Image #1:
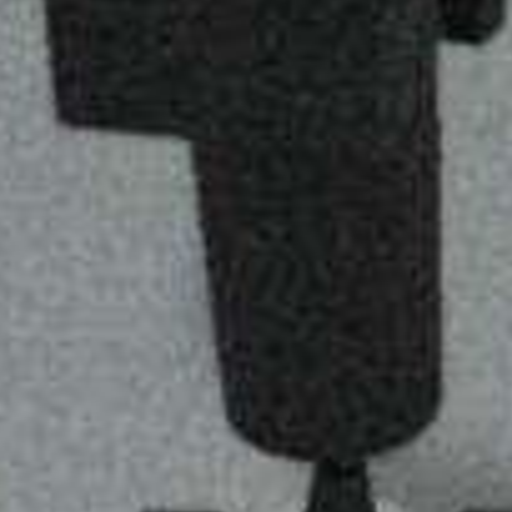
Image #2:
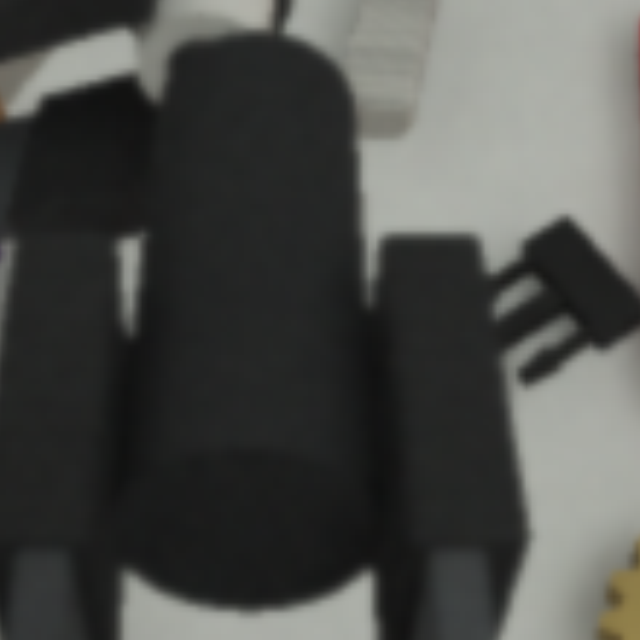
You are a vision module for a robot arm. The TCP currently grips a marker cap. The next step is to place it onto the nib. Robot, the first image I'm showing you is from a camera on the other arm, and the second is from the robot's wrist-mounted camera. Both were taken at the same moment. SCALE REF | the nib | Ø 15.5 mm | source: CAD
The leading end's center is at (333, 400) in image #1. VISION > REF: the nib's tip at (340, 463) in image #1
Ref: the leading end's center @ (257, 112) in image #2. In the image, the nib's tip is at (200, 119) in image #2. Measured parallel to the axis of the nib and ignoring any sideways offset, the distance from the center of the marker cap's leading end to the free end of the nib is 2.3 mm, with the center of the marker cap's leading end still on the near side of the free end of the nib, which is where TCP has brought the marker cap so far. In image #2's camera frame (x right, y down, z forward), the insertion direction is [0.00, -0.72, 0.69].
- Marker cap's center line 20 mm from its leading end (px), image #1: (318, 193)
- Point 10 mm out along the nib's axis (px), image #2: (198, 184)
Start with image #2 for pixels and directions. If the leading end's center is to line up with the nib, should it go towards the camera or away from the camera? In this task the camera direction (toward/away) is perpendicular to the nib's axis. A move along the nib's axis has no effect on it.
Away
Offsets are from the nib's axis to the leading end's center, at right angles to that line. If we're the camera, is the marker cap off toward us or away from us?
toward us
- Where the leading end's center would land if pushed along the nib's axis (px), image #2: (256, 97)
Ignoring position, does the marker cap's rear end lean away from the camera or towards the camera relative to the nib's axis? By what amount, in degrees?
Towards, 3°
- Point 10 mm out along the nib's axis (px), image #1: (341, 363)
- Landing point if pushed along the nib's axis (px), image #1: (333, 422)
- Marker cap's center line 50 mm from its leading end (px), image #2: (245, 521)
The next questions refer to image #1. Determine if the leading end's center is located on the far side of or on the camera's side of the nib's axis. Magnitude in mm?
Far side, 6 mm
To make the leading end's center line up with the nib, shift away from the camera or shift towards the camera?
Towards
